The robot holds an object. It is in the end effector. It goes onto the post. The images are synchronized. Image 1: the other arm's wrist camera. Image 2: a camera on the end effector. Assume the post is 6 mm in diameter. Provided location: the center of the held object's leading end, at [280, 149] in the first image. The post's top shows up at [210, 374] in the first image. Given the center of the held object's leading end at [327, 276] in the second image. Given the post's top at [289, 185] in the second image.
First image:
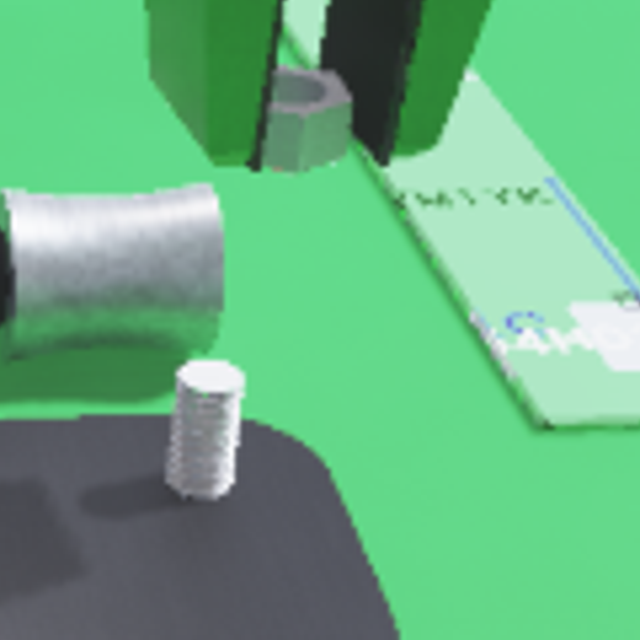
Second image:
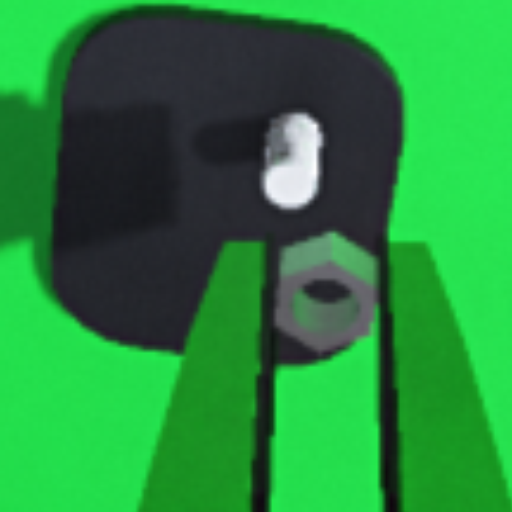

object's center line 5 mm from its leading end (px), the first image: [287, 89]
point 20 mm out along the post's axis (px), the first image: [233, 153]
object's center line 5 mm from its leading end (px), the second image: [325, 306]
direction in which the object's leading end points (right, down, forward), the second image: [0.07, -0.40, 0.92]
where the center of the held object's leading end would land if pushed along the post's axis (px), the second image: [333, 171]
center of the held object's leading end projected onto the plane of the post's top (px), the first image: [255, 359]

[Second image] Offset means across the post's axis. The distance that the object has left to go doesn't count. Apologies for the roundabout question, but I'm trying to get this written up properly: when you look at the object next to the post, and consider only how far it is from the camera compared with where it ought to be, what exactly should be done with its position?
Move it farther from the camera

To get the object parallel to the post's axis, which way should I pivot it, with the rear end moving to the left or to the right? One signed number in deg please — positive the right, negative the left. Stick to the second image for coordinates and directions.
0

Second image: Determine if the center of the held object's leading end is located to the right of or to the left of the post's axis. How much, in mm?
right, 5 mm

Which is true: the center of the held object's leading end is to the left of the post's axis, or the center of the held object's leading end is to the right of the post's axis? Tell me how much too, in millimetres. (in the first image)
right, 4 mm

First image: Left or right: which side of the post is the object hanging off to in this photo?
right
